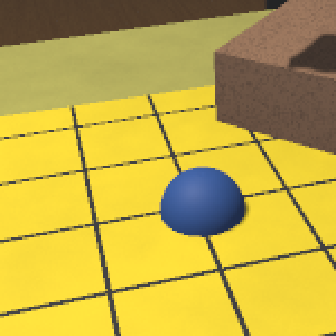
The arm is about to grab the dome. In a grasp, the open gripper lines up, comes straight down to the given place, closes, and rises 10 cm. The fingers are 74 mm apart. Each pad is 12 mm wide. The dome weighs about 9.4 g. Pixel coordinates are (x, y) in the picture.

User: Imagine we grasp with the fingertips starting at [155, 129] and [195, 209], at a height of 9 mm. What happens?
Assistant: A finger hits the dome on the way in.
